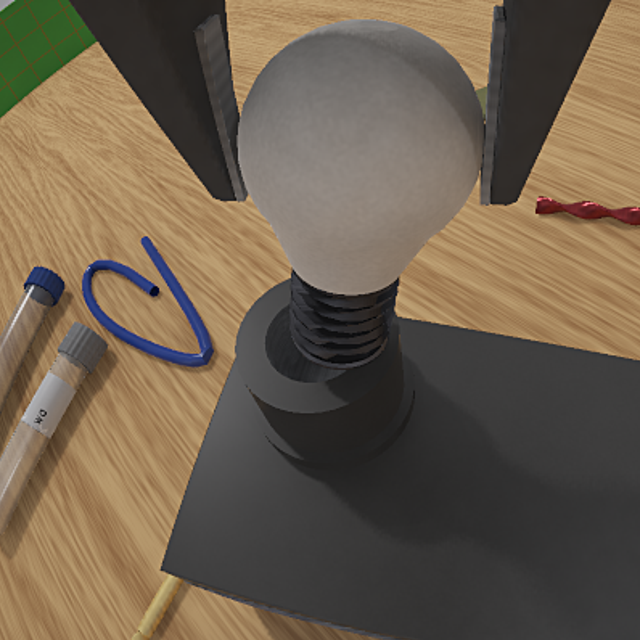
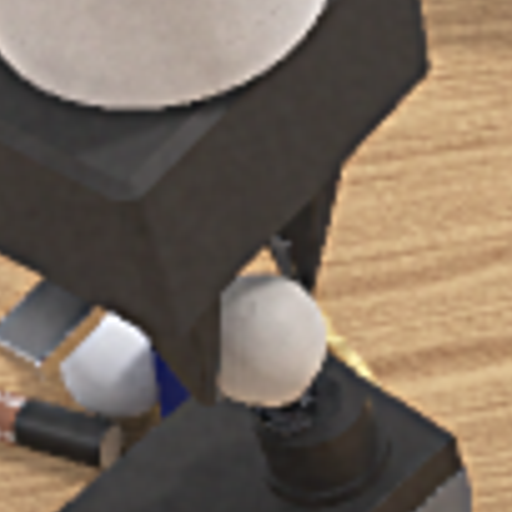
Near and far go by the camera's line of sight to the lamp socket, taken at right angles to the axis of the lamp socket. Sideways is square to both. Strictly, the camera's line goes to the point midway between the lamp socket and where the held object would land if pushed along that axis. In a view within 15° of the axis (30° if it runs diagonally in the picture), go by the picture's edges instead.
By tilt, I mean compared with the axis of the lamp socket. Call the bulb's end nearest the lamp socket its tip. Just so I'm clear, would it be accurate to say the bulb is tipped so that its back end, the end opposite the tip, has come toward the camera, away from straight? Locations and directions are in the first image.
No
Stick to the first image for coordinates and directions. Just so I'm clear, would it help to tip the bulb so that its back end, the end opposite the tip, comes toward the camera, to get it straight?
Yes
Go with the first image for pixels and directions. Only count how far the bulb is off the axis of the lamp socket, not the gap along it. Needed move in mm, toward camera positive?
-3.1 mm
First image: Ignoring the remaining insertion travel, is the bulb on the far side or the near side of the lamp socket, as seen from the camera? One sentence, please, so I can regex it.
It is on the near side.
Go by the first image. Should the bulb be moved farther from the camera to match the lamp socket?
Yes
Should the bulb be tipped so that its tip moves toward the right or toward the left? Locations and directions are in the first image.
Its tip should move toward the right.
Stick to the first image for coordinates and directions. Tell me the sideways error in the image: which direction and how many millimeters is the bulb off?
Right, 4.1 mm
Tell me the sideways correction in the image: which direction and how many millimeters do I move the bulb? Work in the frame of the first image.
Left, 4.1 mm
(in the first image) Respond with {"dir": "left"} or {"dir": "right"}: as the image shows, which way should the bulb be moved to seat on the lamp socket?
{"dir": "left"}
